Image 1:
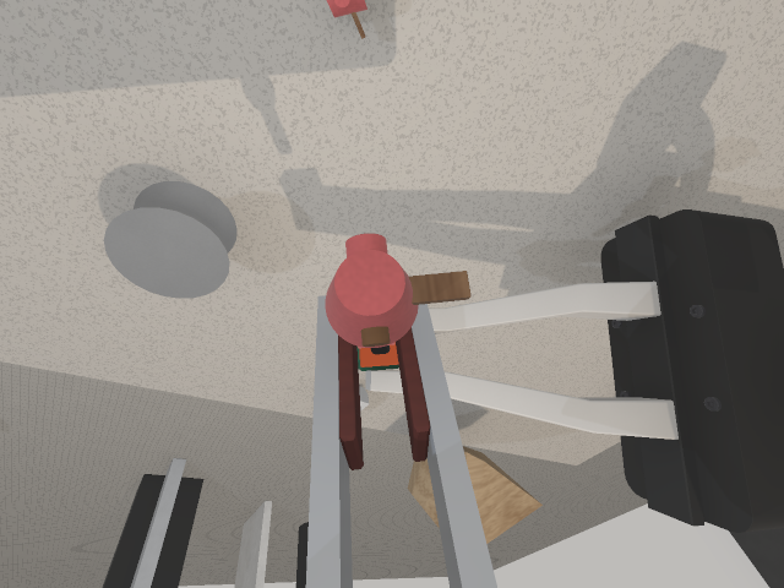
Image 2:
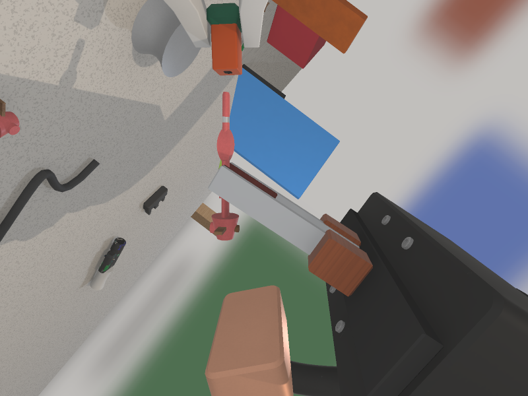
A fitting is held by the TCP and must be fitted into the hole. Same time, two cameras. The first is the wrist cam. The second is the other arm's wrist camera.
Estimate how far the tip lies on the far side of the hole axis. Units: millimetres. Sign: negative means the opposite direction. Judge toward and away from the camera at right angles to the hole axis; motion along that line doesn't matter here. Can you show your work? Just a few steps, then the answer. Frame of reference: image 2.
Tip at [226, 92], hole at [227, 72]
Gap along the axis ≈ 7.8 mm
Pushed straight in, it lands at [225, 73]
Its miss has a component of 0.8 px further from the camera
Scale that way ≈ 0.5 px/mm
Offset = 0.8 / 0.5 = 1.6 mm
So: 1.6

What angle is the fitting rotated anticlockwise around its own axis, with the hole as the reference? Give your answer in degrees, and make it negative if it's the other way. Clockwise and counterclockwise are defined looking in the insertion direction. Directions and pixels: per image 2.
2

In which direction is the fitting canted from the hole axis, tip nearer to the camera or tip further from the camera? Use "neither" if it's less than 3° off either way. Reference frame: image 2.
neither

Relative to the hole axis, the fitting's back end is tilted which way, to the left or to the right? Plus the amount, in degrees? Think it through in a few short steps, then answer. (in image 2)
Tip at [226, 92]
50 mm back along its center line: [225, 207]
If it were straight, that would be at [230, 208]
The difference has a component of 4.8 px to the left
At about 2.23 px/mm, that's 4.8 / 2.23 = 2.2 mm
Its back end leans asin(2.2 / 50) = 3° that way, so its tip points to the right
So: 3° left

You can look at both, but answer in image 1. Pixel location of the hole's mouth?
[380, 348]

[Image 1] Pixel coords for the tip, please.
[376, 343]

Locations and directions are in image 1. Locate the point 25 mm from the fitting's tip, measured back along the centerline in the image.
[375, 331]

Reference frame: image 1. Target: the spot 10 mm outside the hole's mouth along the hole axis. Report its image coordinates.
[381, 347]

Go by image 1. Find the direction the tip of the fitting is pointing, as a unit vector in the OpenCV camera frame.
[-0.03, 0.24, 0.97]

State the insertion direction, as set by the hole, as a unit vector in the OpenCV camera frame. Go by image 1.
[-0.06, 0.19, 0.98]

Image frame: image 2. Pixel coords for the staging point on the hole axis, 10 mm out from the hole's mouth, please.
[228, 97]

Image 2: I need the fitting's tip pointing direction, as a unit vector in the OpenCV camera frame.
[0.03, -0.98, -0.20]

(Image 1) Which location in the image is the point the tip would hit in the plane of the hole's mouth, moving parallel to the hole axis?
[375, 344]

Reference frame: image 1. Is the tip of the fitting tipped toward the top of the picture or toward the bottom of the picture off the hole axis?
Down

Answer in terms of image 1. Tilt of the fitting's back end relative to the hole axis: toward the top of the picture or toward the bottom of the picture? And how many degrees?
3° up
